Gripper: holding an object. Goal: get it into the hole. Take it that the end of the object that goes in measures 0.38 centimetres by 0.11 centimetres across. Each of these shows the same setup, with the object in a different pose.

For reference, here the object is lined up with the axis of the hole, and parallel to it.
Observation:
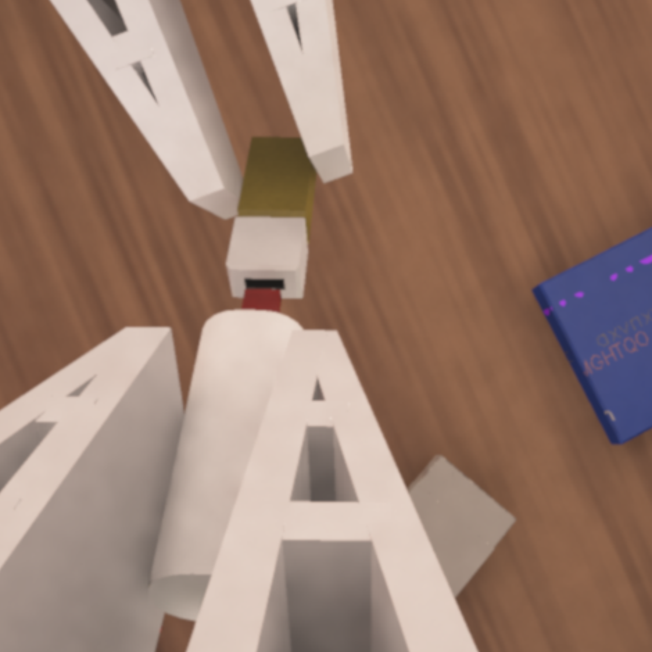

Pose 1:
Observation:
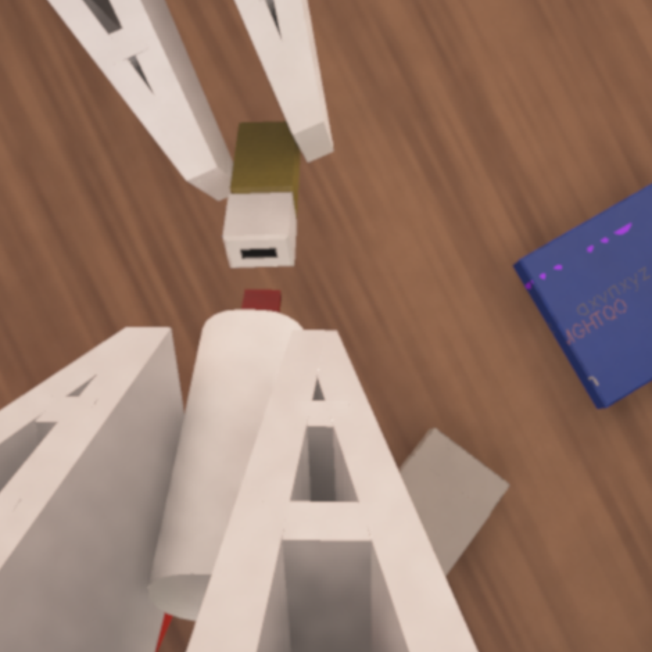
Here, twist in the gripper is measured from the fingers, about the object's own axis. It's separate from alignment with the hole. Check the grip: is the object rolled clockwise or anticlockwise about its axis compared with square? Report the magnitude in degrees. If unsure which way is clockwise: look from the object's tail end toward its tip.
0°
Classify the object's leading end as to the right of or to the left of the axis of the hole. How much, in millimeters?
right, 0.9 mm
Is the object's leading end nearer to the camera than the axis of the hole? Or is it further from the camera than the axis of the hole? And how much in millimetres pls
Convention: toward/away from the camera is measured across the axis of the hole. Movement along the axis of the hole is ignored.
nearer, 4.1 mm

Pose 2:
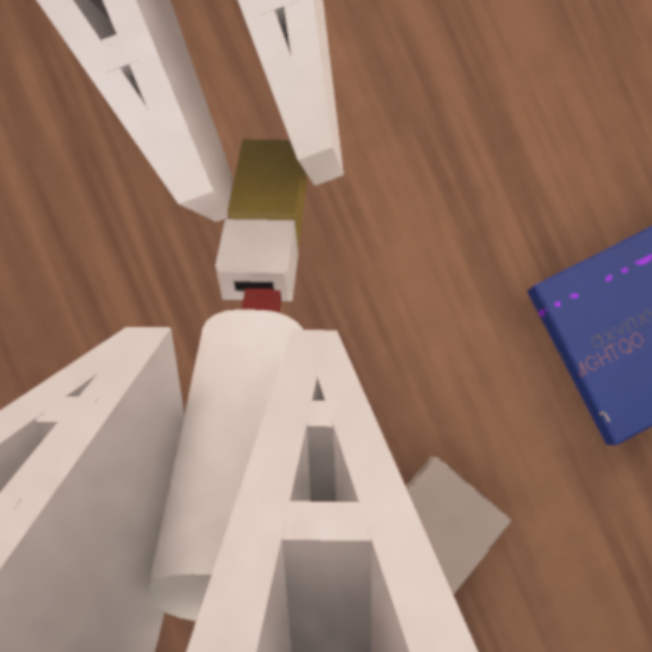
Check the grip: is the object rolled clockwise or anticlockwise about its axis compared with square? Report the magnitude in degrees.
0°
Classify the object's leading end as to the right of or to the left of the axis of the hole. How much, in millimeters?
right, 1.1 mm
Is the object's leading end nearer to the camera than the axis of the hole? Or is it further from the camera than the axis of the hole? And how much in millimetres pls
nearer, 0.6 mm
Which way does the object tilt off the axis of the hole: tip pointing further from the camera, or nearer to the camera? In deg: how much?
0°

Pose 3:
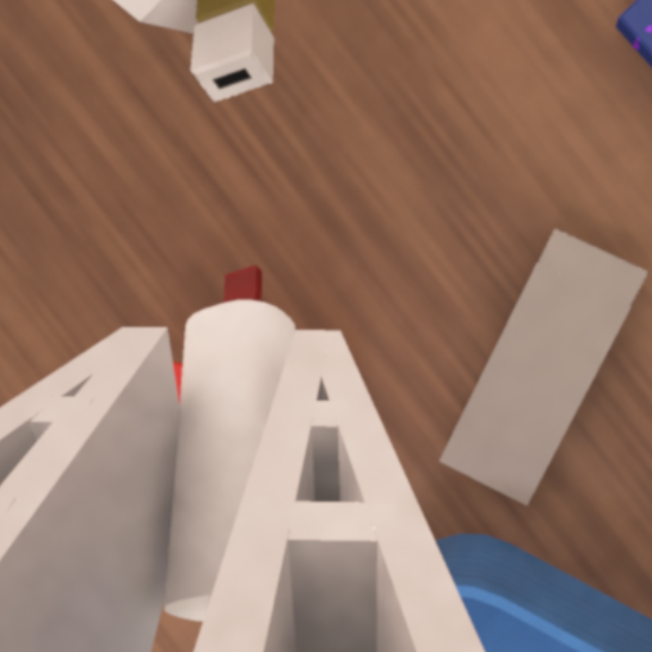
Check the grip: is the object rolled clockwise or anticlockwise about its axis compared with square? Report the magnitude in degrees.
anticlockwise, 25°
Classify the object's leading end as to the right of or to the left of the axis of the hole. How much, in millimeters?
right, 2.2 mm
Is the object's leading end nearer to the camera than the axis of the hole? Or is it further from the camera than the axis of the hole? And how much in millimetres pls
further, 3.3 mm
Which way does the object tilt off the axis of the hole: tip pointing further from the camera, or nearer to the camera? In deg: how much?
0°

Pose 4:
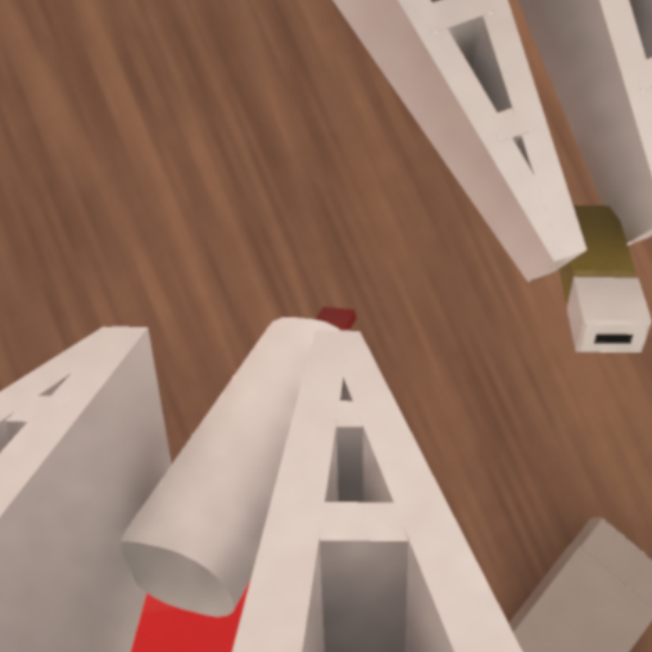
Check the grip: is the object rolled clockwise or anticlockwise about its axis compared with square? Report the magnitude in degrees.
anticlockwise, 12°
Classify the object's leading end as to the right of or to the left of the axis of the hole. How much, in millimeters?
left, 29.4 mm
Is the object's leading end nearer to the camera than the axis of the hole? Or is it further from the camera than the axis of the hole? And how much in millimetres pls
nearer, 9.9 mm
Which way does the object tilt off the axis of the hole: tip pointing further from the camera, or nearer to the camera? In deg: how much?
further, 3°

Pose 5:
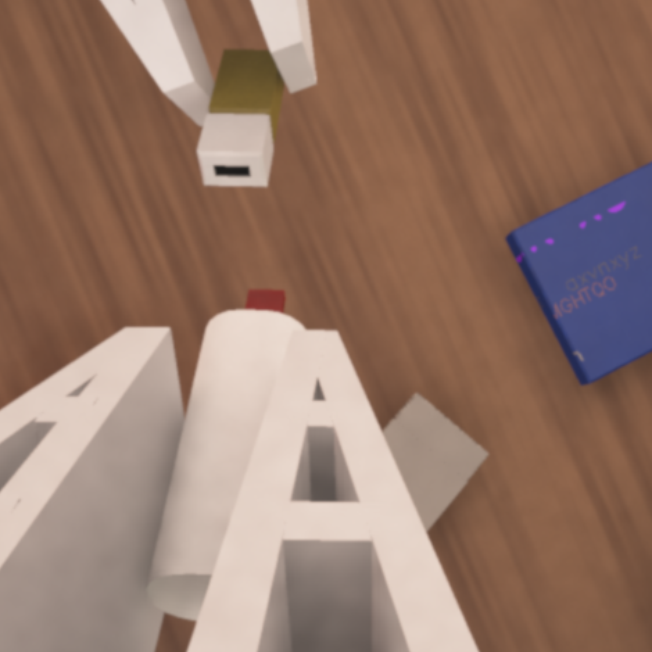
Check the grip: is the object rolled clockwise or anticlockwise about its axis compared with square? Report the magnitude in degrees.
0°
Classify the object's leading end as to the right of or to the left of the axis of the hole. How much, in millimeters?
right, 6.2 mm

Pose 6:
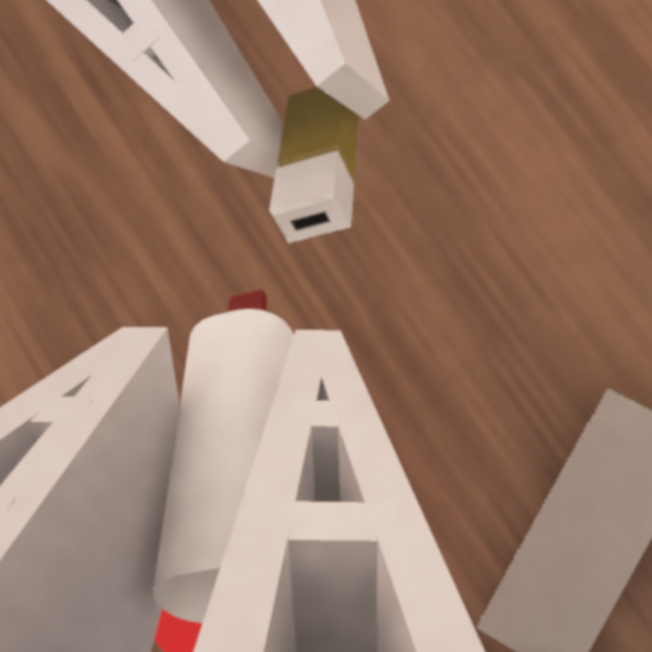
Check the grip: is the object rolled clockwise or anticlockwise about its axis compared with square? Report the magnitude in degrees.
anticlockwise, 16°
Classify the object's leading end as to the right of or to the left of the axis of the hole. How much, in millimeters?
left, 5.4 mm
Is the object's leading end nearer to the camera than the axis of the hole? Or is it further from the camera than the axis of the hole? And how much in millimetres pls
further, 4.0 mm
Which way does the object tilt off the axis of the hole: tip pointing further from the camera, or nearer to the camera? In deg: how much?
further, 2°

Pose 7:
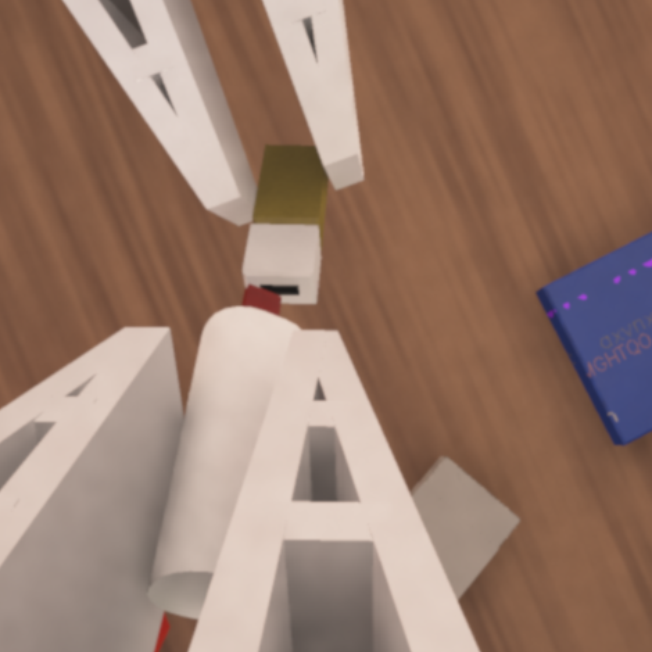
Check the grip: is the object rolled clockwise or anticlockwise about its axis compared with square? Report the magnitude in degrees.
clockwise, 30°
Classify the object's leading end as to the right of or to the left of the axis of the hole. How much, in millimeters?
left, 1.7 mm
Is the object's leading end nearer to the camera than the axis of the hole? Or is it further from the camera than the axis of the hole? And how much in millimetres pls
nearer, 1.5 mm
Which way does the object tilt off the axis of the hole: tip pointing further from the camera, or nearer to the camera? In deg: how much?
0°
